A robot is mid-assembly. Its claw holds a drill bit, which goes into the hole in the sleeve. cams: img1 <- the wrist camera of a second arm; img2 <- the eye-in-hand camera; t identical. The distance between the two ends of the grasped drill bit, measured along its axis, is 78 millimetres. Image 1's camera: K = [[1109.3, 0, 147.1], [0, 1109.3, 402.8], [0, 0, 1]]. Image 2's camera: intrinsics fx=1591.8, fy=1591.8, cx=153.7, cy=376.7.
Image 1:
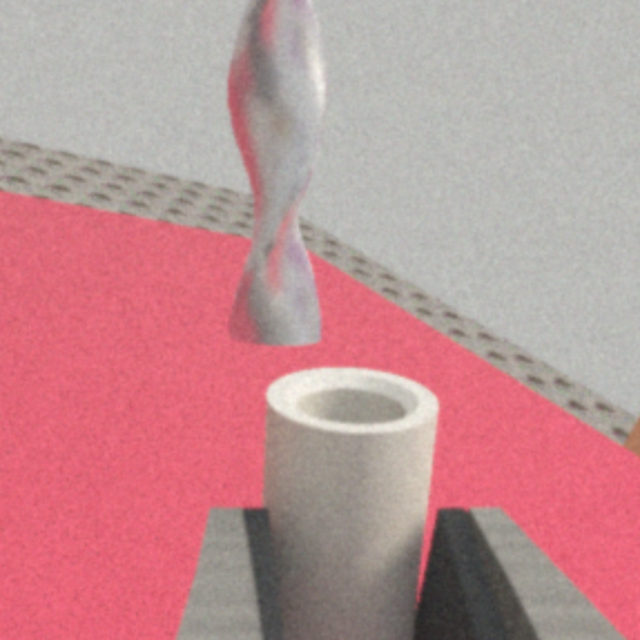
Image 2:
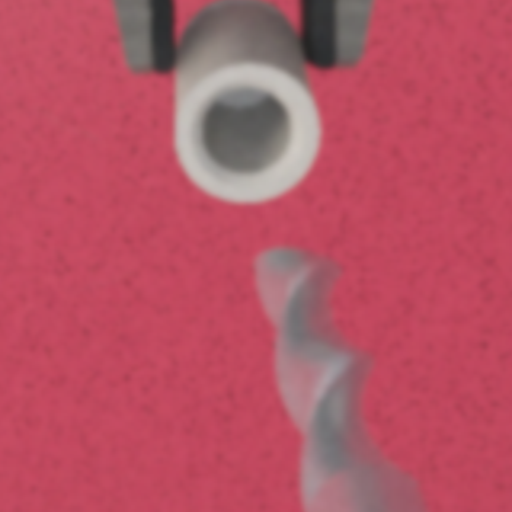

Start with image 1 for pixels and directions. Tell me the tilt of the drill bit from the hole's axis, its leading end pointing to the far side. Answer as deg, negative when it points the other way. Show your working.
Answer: Leading end at (274, 337)
20 mm back along its center line: (277, 93)
If it were straight, that would be at (286, 91)
The difference has a component of 1.6 px to the near side
At about 1.77 px/mm, that's 1.6 / 1.77 = 0.9 mm
Its back end leans asin(0.9 / 20) = 3° that way, so its leading end points to the far side
=> 3
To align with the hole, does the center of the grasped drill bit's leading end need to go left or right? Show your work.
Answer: Leading end at (274, 337), hole at (351, 397)
Gap along the axis ≈ 0.3 mm
Pushed straight in, it lands at (274, 341)
Its miss has a component of 80.2 px left
Scale that way ≈ 12.84 px/mm
Offset = 80.2 / 12.84 = 6.2 mm
=> Right
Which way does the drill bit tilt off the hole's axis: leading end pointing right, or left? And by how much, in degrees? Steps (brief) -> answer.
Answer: Leading end at (274, 337)
20 mm back along its center line: (277, 93)
If it were straight, that would be at (286, 91)
The difference has a component of 8.1 px left
At about 13.16 px/mm, that's 8.1 / 13.16 = 0.6 mm
Its back end leans asin(0.6 / 20) = 2° that way, so its leading end points right
=> Right, 2°
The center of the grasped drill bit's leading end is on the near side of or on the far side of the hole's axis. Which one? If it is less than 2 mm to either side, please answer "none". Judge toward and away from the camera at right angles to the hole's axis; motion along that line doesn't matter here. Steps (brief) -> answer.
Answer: Image 1: leading end at (274, 337), hole at (351, 397)
Image 2: leading end at (296, 266), hole at (247, 134)
Let g be the gap along the axis, d the offset away from image 1's camera, and s the offset to the right in image 1
s ≈ -6.2 mm
In image 1 it looks 4.5 mm out along the axis: 0.93 g + 0.38 d + 0.02 s = 4.5
In image 2 it looks 12.2 mm out along the axis: 0.33 g + 0.91 d - 0.24 s = 12.2
Solving: g = 0.2 mm, d = 11.7 mm
=> Far side
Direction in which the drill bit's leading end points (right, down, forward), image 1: [0.04, 0.90, 0.42]
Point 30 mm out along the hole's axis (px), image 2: (263, 278)
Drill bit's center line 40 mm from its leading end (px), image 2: (358, 487)
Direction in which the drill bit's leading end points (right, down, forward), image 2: [-0.02, -0.43, 0.90]
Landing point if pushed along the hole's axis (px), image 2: (296, 265)
